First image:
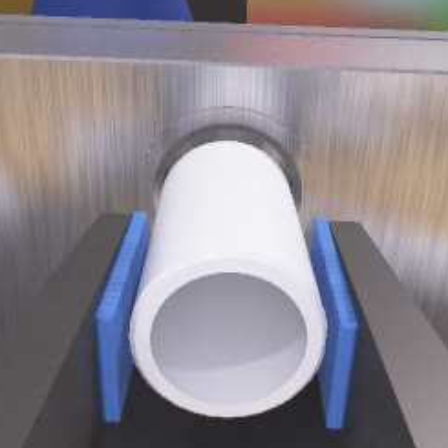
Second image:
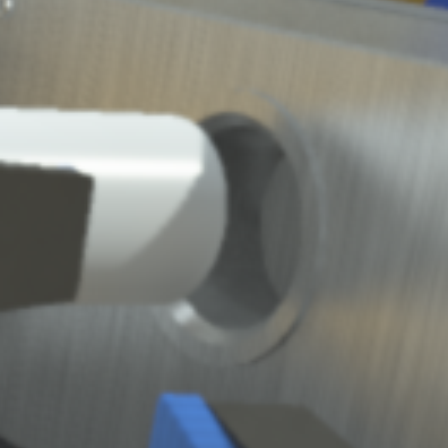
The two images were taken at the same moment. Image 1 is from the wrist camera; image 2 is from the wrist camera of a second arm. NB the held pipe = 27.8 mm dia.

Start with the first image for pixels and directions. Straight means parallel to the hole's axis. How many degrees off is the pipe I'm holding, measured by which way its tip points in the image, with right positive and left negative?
-1.5°
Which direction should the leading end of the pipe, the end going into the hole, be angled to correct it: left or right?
right
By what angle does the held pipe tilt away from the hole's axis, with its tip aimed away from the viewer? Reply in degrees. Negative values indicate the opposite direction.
1.8
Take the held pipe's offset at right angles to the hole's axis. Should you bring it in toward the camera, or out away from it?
Out away from it
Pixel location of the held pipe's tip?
[226, 204]
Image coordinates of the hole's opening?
[227, 196]
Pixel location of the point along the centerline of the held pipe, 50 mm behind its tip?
[228, 331]
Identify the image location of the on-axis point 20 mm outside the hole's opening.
[225, 233]
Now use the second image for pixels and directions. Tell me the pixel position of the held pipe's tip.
[161, 211]
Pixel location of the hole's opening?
[222, 229]
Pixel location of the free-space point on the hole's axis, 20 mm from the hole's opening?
[110, 230]
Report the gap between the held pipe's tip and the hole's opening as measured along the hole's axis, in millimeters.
11 mm
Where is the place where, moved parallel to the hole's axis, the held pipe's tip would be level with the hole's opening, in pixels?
[225, 210]
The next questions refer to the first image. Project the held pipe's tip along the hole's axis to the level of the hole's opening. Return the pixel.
[227, 184]
